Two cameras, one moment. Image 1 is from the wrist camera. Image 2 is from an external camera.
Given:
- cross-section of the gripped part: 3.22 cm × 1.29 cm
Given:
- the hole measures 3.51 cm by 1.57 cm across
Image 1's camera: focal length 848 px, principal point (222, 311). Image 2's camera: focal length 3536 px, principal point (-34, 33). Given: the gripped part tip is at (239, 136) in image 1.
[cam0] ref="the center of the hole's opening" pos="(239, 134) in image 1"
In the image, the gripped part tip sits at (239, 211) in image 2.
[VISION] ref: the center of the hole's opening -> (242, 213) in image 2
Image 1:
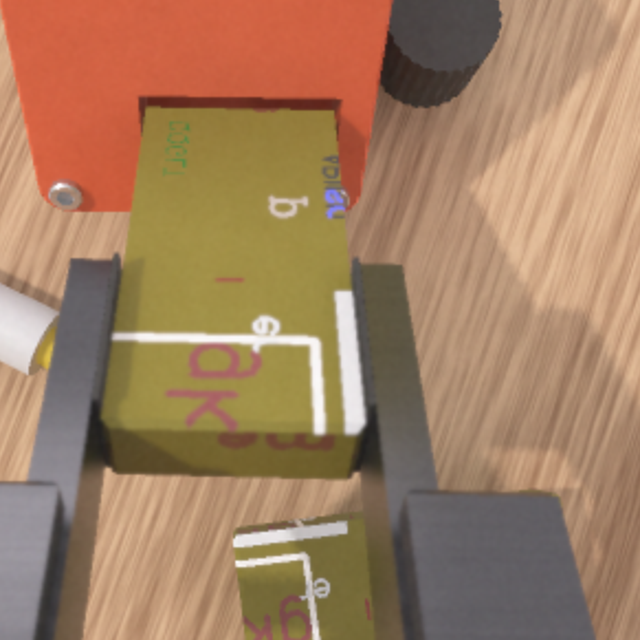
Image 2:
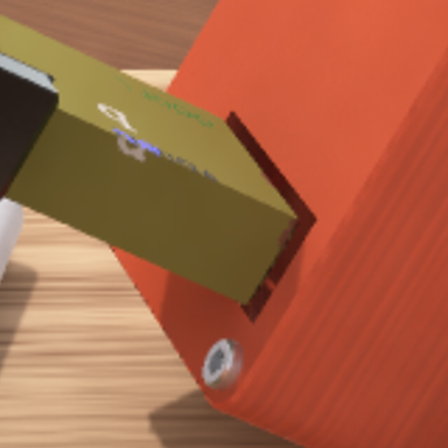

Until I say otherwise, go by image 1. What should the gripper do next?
It's lined up and straight, so guide it straight in.
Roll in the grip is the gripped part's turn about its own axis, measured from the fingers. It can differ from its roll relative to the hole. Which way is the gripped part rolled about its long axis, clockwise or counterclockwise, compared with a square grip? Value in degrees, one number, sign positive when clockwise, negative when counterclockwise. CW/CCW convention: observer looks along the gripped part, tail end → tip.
0.0
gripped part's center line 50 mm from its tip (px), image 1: (234, 358)
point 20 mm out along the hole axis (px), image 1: (237, 210)
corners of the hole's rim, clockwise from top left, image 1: (137, 95), (342, 98), (333, 170), (144, 167)
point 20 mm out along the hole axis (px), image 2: (113, 155)
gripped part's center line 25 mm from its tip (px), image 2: (77, 137)
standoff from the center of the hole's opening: 0.5 mm
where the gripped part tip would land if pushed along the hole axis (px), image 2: (242, 213)
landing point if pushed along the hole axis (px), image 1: (239, 134)
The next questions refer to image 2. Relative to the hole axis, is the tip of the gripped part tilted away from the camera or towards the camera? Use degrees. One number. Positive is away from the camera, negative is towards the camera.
-0.2
